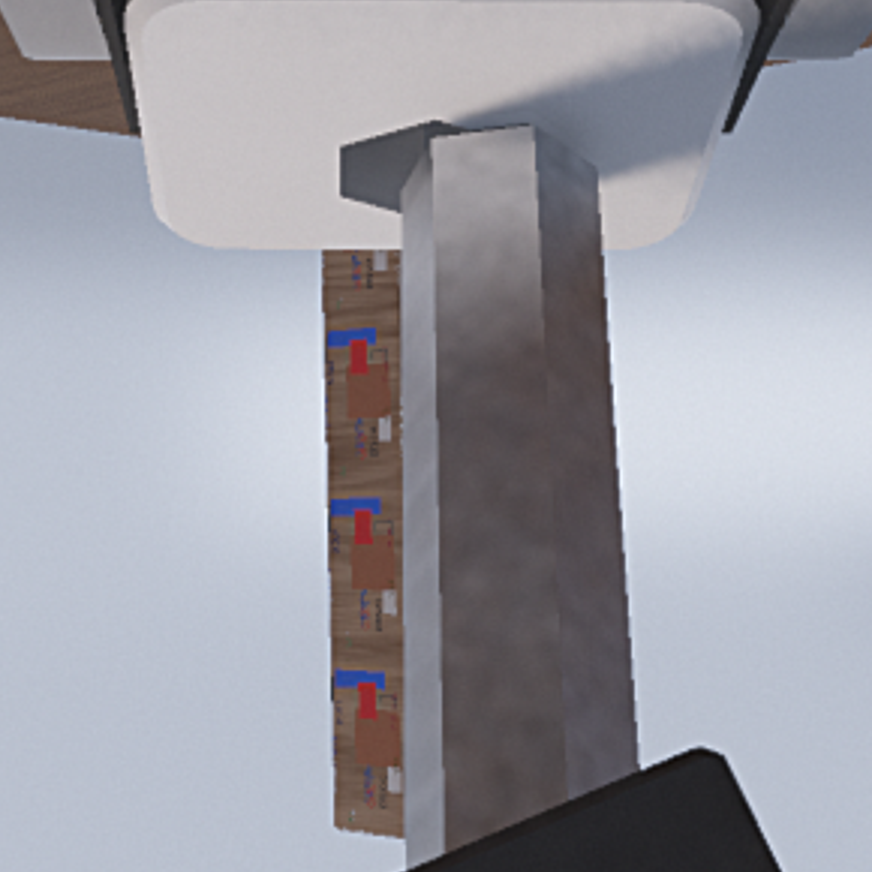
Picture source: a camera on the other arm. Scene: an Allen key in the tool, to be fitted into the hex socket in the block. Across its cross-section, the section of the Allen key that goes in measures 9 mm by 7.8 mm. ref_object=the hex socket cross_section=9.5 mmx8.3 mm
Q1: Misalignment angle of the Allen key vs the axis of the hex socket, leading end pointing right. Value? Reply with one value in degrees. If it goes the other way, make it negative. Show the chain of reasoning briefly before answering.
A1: Leading end at [497, 170]
20 mm back along its center line: [513, 586]
If it were straight, that would be at [515, 601]
The difference has a component of 2.0 px left
At about 24.97 px/mm, that's 2.0 / 24.97 = 0.1 mm
Its back end leans asin(0.1 / 20) = 0° that way
=> 0
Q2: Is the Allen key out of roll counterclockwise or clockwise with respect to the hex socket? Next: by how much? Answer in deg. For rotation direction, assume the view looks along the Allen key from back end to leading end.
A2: Clockwise, 16°
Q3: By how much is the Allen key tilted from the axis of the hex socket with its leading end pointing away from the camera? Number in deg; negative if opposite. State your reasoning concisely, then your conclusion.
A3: If it were straight, the Allen key would be seen about 61° from end-on
It's seen about 56° from end-on
Its back end leans 61 - 56 = 5° toward the camera, so its leading end points away from the camera
=> 5
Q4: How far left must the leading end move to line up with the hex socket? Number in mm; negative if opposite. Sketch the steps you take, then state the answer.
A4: Leading end at [497, 170], hex socket at [430, 172]
Gap along the axis ≈ 0.4 mm
Pushed straight in, it lands at [497, 162]
Its miss has a component of 67.2 px right
Scale that way ≈ 22.02 px/mm
Offset = 67.2 / 22.02 = 3.1 mm
=> 3.1
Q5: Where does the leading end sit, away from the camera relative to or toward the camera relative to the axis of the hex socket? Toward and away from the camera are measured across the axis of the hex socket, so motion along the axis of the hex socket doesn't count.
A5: Toward
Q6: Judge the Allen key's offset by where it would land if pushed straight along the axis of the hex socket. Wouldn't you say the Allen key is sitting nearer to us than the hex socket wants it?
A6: Yes
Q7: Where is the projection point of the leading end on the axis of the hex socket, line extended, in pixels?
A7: [430, 180]
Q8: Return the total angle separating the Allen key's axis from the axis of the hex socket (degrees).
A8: 5°
